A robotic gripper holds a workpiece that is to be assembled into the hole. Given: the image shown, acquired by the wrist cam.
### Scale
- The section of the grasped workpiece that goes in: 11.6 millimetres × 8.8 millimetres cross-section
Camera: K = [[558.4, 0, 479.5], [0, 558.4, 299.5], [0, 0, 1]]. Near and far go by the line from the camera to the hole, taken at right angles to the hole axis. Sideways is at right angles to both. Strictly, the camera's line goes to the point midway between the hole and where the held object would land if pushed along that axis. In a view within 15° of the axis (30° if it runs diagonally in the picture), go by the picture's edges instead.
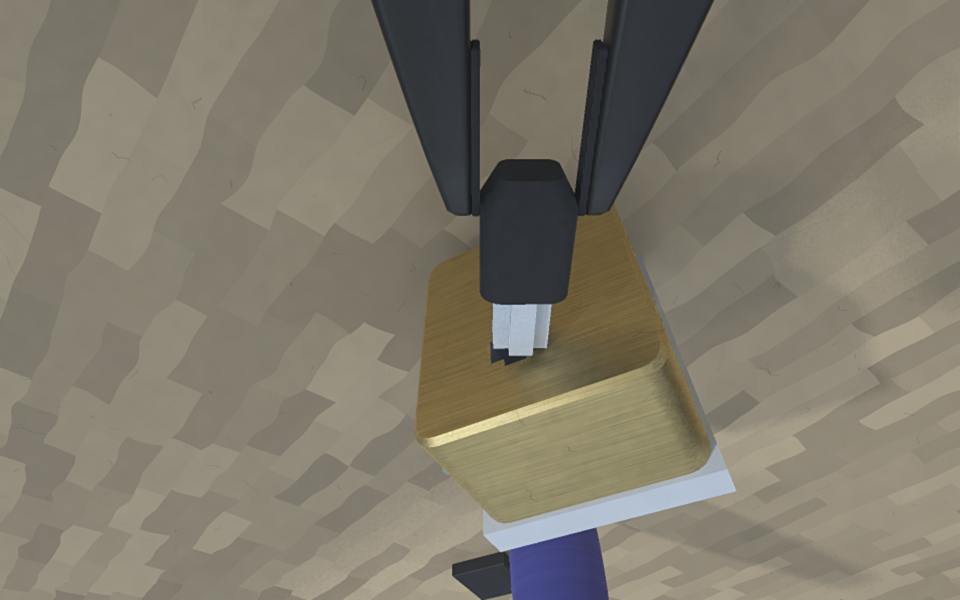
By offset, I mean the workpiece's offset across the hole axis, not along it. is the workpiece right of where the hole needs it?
yes
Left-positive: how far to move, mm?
1.7 mm
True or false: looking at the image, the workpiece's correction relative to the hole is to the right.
False
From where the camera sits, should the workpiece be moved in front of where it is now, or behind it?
behind
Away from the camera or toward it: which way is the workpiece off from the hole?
toward
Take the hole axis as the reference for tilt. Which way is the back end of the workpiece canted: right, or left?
It's canted right.
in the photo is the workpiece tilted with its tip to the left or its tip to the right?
left
